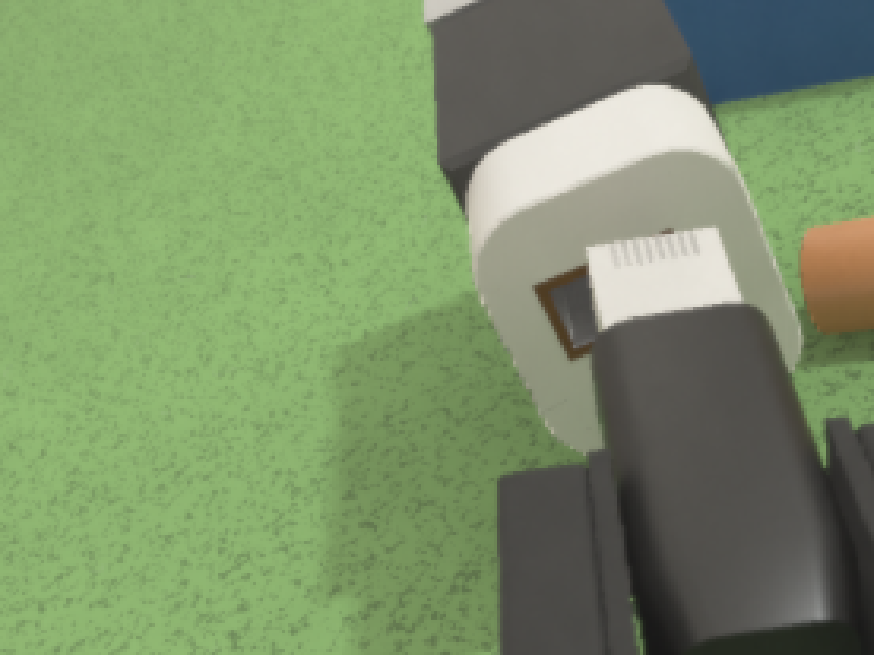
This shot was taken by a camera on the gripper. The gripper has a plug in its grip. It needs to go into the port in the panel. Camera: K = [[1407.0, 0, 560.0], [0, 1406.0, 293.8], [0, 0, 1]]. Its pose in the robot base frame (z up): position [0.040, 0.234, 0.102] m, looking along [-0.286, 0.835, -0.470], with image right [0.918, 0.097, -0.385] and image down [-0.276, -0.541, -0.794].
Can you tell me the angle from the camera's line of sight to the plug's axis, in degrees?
36 degrees
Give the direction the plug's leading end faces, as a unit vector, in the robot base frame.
[-0.17, 0.98, 0.12]
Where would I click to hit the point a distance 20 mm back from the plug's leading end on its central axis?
(693, 410)
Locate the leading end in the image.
(653, 265)
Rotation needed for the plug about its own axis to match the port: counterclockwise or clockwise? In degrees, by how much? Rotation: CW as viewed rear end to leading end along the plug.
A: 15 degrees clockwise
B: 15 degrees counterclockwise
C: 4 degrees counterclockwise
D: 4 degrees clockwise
B
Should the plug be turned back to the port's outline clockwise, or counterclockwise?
counterclockwise
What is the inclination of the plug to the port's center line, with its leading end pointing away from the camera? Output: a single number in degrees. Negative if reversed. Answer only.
-7
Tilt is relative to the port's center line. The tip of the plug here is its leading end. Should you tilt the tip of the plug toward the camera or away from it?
away
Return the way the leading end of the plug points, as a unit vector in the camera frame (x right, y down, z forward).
[-0.10, -0.58, 0.81]
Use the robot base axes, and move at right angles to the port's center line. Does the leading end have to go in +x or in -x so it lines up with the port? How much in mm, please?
-x, 4.4 mm
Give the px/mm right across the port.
10.4
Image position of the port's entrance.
(619, 296)
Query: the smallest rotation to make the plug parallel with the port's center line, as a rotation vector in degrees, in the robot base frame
[-7, -1, 2]
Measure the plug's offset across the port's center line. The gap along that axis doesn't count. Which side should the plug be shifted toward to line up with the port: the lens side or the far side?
the far side
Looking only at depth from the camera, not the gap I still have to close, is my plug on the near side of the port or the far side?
It's on the near side.
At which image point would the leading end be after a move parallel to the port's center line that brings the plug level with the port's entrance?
(642, 232)
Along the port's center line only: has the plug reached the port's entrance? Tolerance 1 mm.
No
